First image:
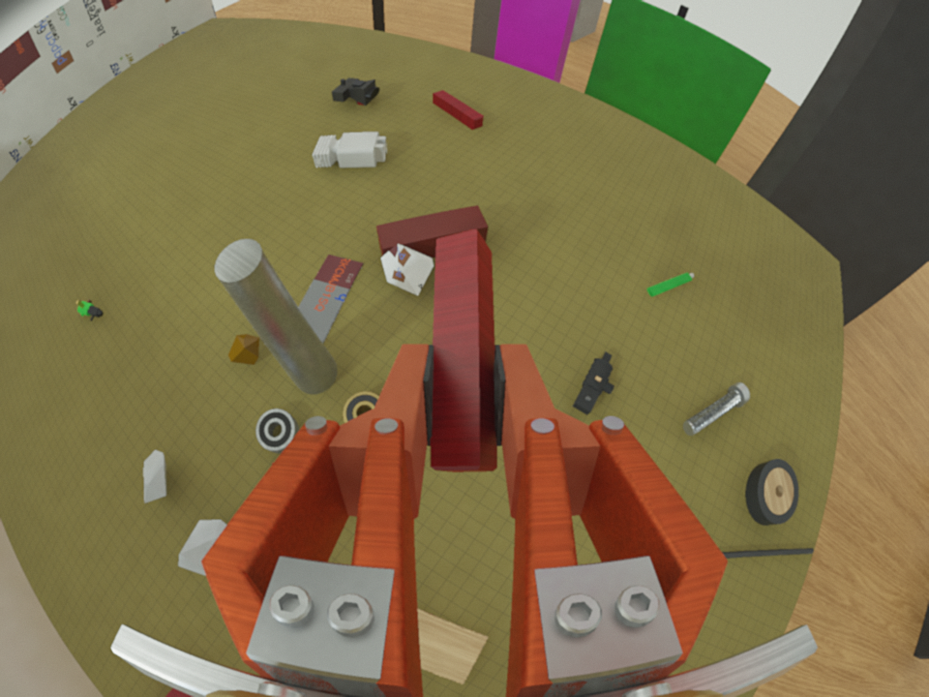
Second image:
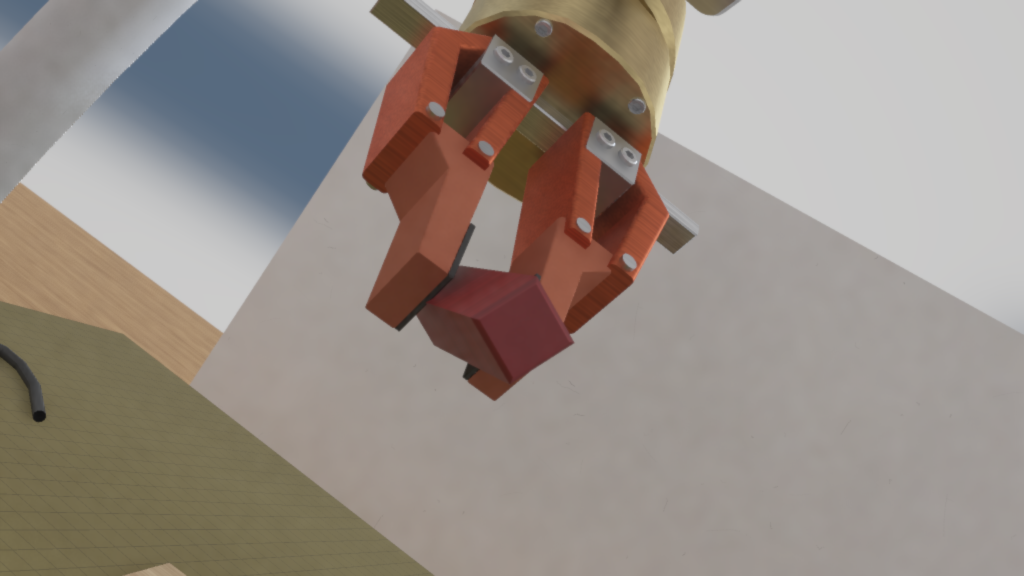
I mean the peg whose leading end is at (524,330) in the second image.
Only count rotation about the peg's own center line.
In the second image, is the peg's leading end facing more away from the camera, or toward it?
Toward

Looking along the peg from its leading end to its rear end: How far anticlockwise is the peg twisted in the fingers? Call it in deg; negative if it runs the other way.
-23

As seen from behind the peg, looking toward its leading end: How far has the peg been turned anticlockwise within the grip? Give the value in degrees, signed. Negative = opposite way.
23
